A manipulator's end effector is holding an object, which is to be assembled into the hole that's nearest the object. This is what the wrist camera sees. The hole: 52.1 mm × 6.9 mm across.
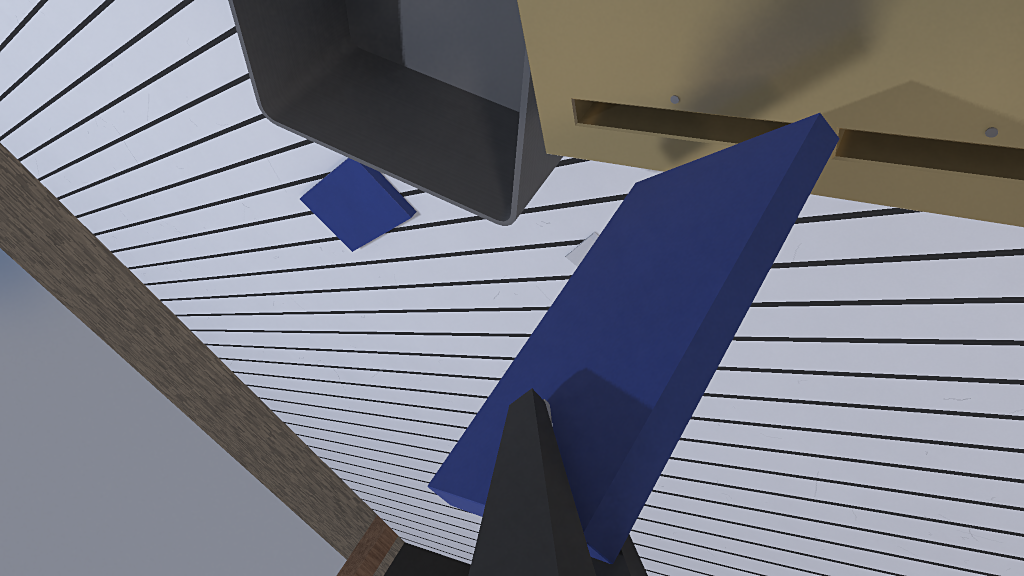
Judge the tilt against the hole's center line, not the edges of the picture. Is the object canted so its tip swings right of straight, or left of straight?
Right
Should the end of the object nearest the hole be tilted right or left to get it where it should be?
left
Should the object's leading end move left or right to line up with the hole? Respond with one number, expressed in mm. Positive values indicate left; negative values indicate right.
13
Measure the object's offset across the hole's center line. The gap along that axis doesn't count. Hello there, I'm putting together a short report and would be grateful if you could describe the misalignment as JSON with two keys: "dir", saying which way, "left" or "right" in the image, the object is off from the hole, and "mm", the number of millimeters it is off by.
{"dir": "right", "mm": 13}
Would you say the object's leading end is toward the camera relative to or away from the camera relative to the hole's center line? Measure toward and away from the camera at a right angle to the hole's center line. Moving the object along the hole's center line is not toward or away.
toward
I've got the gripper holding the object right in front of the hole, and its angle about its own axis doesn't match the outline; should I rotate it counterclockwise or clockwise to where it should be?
Rotate it 37° clockwise.
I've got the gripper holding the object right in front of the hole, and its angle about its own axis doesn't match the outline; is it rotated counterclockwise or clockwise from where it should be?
It's rotated 37° counterclockwise from where it should be.
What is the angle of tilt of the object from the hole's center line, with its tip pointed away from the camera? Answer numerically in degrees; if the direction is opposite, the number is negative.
-9
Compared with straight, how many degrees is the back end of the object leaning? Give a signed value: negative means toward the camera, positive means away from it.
+9°
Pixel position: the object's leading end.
(723, 163)
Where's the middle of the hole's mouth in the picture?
(676, 124)
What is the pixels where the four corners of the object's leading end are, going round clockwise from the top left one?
(635, 182), (820, 111), (840, 137), (652, 200)
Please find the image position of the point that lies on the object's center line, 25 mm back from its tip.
(671, 246)
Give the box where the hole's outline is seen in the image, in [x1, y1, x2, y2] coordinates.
[573, 100, 794, 152]
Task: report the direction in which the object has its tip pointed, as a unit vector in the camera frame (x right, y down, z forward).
[0.54, -0.74, 0.41]
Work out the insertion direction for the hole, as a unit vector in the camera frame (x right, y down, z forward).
[0.47, -0.69, 0.55]
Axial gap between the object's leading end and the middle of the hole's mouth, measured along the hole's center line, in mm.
12 mm
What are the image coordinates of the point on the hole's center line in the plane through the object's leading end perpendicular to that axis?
(658, 153)
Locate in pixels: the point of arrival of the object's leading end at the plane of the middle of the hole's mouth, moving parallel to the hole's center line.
(739, 132)
